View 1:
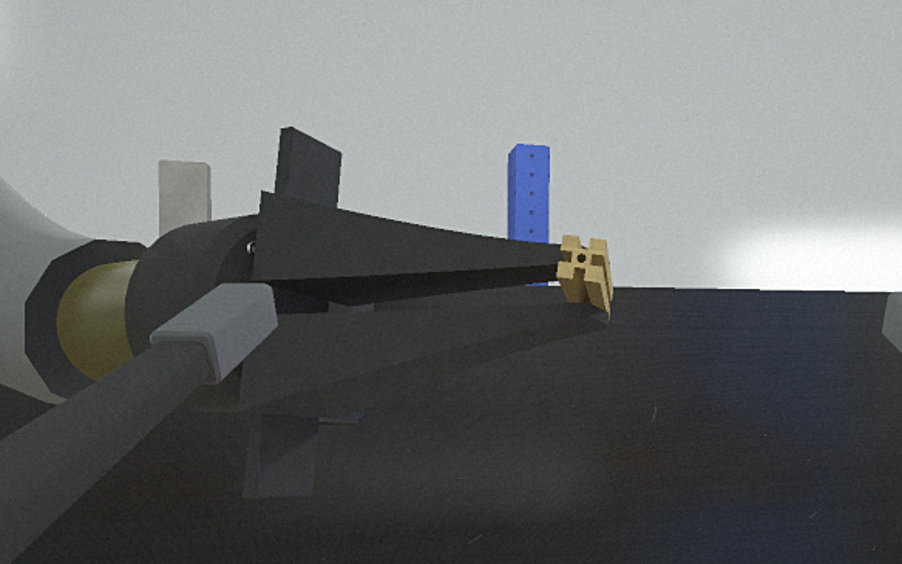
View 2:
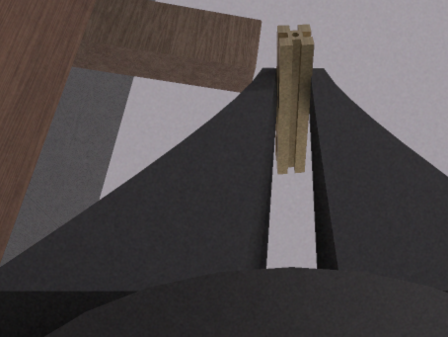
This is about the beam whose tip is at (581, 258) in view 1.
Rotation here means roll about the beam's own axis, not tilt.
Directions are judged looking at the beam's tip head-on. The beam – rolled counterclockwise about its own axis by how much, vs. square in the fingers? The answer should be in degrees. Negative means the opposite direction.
-7.0
